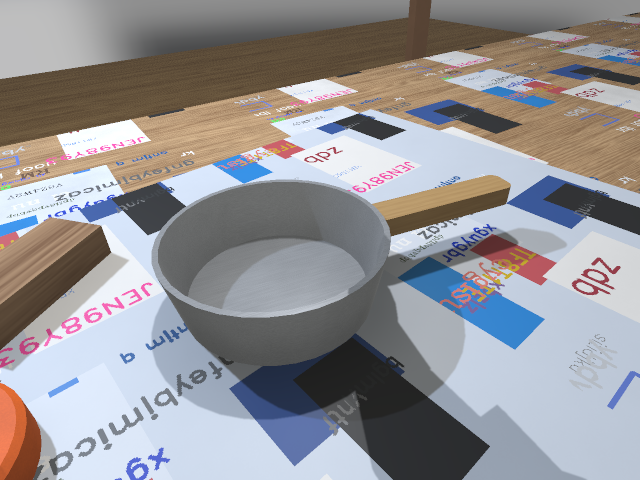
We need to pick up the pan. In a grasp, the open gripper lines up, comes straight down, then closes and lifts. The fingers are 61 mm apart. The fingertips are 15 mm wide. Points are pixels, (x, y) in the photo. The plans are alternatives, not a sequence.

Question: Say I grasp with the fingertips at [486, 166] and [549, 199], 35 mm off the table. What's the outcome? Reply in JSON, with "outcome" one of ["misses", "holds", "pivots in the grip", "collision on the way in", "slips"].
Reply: {"outcome": "misses"}

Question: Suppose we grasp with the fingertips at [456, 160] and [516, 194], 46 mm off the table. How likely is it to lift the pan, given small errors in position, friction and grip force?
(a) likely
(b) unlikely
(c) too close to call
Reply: b
